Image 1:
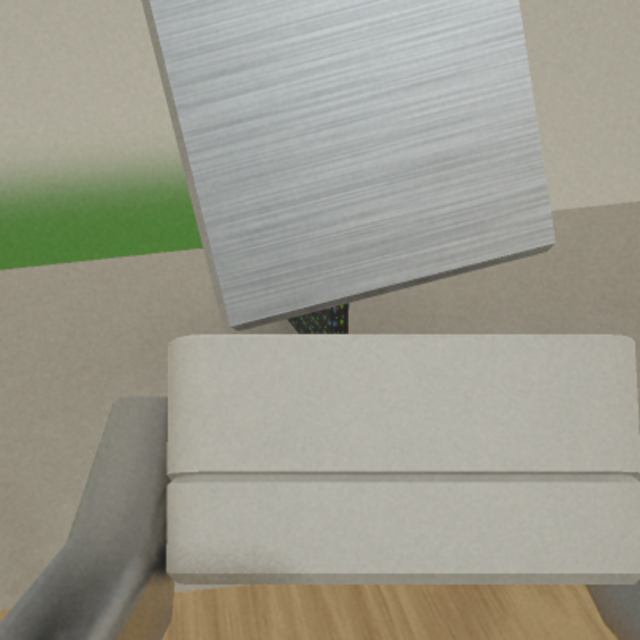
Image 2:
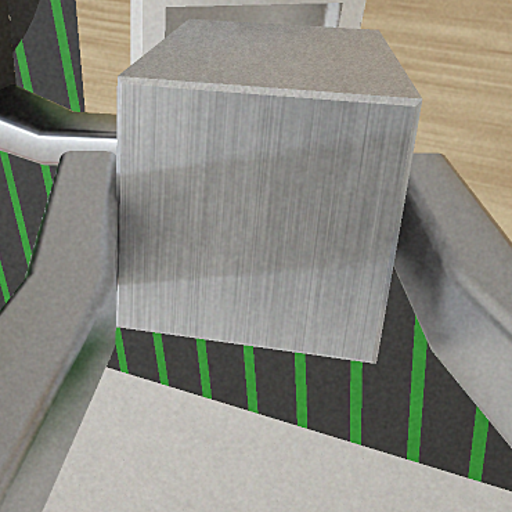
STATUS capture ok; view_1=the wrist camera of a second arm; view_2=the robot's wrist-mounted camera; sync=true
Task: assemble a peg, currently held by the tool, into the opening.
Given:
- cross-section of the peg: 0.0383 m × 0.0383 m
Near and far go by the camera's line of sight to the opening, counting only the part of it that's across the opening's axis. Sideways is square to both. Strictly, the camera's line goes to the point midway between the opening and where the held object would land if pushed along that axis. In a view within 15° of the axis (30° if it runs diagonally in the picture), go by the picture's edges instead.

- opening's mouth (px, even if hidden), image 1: [366, 384]
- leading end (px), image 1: [360, 292]
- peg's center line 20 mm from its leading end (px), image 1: [329, 142]
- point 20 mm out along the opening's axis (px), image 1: [363, 239]
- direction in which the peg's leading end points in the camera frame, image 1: [0.24, 0.94, 0.22]
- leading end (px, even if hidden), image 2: [273, 114]
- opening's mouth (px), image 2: [246, 86]
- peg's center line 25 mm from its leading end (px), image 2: [266, 148]
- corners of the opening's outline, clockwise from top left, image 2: [165, 7], [343, 2], [315, 153], [161, 160]
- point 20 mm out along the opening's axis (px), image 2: [267, 130]
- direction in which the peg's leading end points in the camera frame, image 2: [0.21, -0.35, 0.91]
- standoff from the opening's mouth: 13.5 mm
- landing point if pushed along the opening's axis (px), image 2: [258, 85]
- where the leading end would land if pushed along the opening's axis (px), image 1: [362, 388]
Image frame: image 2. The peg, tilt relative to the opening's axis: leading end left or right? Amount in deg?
9.1° right
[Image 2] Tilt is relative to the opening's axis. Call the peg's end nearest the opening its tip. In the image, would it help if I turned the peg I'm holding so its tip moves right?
No
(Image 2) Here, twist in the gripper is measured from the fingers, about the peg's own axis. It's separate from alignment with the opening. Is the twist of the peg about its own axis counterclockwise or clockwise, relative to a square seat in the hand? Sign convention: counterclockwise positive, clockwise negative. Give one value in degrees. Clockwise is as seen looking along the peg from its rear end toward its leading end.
-1.0
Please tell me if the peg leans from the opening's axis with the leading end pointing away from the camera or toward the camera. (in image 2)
away
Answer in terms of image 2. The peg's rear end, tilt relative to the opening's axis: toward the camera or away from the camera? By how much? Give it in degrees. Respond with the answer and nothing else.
21.7° toward
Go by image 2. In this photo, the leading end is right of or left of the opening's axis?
right
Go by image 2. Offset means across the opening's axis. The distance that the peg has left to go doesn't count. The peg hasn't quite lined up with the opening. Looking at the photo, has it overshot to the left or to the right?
It has overshot to the right.
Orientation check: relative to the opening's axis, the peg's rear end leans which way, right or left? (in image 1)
left
